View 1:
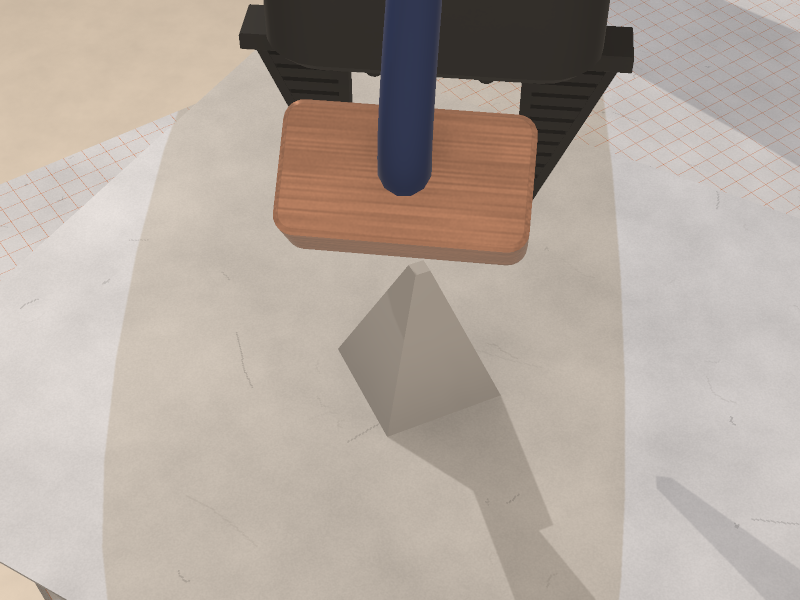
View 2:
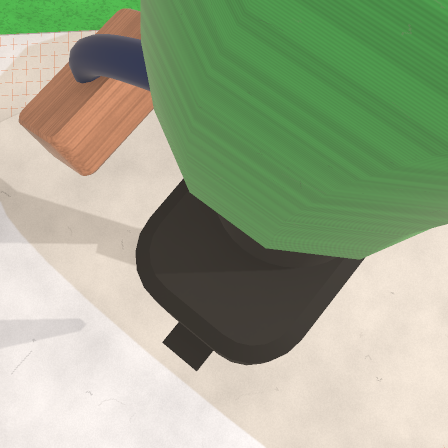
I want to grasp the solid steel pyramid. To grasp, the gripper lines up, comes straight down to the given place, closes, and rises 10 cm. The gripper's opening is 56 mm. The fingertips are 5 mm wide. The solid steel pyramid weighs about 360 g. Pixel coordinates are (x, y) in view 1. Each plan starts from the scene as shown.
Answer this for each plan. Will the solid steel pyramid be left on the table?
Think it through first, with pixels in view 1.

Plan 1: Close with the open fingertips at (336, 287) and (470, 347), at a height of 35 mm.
Way in: clear.
The fingers overlap it by 19 mm from their tips.
They meet a corner or a slope.
That's too steep for friction to hold.
Answer: Yes

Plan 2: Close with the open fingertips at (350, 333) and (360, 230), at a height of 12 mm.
Way in: a finger hits the solid steel pyramid at (355, 328).
Answer: Yes
